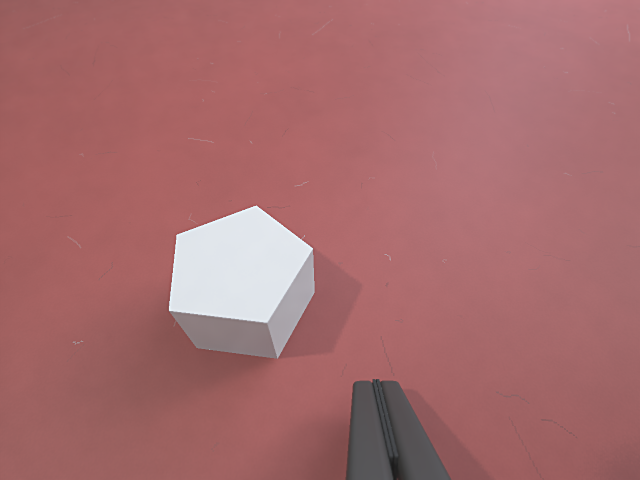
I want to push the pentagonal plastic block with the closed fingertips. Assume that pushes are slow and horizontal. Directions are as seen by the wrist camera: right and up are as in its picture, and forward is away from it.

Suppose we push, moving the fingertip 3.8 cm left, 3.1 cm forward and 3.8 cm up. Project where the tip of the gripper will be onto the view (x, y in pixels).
[270, 263]

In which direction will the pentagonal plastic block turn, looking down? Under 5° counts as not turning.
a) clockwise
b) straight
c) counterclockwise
c

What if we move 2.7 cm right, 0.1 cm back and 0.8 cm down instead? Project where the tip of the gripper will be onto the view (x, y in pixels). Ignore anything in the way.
[459, 416]

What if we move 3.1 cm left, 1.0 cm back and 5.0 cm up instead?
[274, 233]

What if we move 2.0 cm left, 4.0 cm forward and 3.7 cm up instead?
[314, 265]

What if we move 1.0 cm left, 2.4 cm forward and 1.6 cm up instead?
[339, 321]
